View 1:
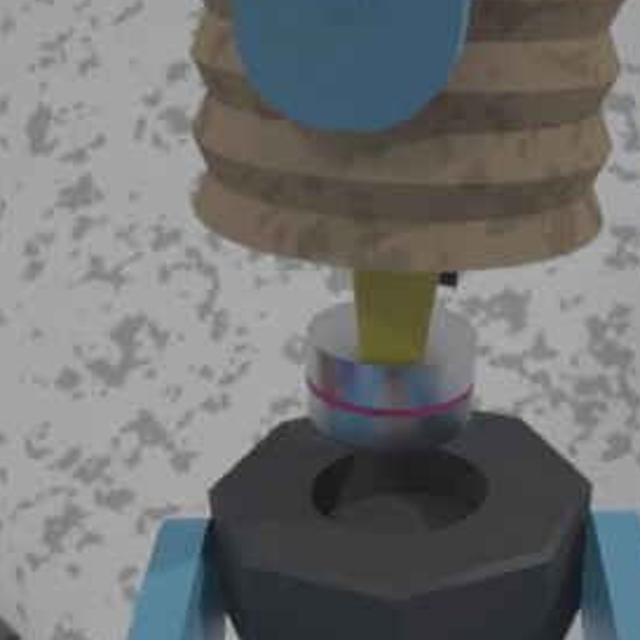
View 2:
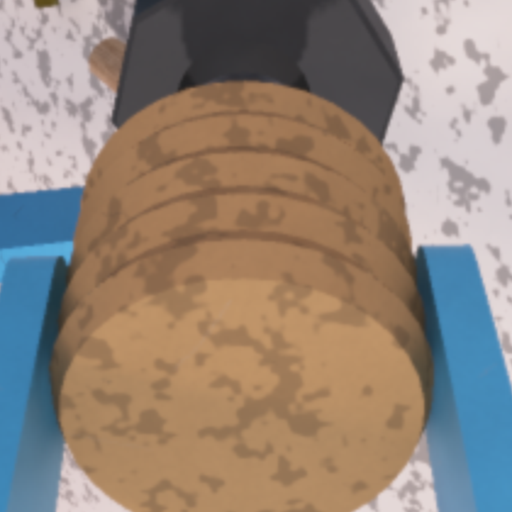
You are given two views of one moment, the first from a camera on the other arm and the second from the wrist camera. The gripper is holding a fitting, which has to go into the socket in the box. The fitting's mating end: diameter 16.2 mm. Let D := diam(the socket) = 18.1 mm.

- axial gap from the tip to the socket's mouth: 8 mm
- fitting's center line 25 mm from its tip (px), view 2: [242, 240]
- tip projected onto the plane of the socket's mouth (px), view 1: [391, 486]
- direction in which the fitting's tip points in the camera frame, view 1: [-0.05, 0.80, 0.59]
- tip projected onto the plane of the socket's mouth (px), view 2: [243, 97]

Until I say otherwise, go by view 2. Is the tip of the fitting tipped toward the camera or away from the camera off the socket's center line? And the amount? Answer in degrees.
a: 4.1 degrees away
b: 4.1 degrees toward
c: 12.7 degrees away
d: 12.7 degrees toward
b

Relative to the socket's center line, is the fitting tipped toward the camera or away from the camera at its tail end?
away
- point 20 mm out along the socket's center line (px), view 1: [393, 303]
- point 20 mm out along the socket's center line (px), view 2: [243, 175]

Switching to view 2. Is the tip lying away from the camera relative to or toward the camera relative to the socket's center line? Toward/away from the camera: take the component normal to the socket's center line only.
toward

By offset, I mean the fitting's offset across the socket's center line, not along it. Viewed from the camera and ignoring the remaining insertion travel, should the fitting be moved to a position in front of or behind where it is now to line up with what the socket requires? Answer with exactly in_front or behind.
behind
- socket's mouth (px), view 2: [243, 103]
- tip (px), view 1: [388, 414]
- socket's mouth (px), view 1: [399, 487]
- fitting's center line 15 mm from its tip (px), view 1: [395, 271]
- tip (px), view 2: [243, 125]
